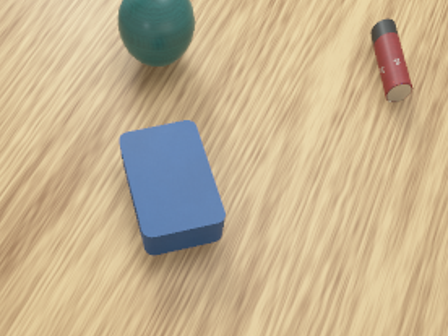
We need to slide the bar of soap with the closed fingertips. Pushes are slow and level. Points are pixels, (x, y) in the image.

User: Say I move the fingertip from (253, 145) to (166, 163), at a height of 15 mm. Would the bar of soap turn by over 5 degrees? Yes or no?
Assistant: Yes
